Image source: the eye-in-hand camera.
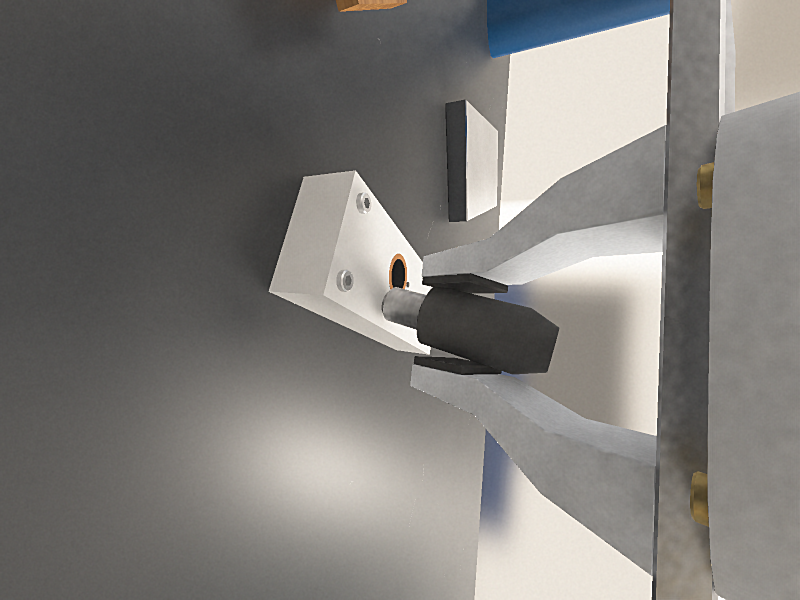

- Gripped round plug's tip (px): x=388, y=302
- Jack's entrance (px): x=398, y=275
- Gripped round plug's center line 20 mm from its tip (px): x=450, y=320
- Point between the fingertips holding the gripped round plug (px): x=437, y=322
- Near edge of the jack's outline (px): x=391, y=274
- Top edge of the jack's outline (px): x=399, y=258
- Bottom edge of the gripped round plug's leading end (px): x=385, y=314
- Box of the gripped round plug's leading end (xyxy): [381, 291, 394, 314]
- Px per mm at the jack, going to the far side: 1.3
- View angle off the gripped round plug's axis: 61.8°
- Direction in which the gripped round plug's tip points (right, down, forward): [-0.86, -0.24, 0.44]
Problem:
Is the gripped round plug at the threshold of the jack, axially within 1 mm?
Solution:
Yes
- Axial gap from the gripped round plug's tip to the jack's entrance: 0.08 cm
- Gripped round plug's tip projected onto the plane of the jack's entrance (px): x=385, y=302
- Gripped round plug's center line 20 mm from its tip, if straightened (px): x=453, y=307
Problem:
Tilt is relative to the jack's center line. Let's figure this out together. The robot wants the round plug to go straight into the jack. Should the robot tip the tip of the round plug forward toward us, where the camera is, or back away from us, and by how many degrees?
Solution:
Forward toward us, 3.2 degrees.
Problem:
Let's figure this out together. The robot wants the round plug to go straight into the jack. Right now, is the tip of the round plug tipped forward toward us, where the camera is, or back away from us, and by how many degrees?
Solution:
Back away from us, 3.2 degrees.
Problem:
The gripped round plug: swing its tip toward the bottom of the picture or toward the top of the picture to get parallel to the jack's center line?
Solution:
Down
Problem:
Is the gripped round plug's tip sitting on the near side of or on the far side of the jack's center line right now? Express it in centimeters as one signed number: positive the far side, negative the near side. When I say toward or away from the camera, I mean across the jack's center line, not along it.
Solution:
-0.83
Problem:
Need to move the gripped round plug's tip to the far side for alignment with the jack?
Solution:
Yes
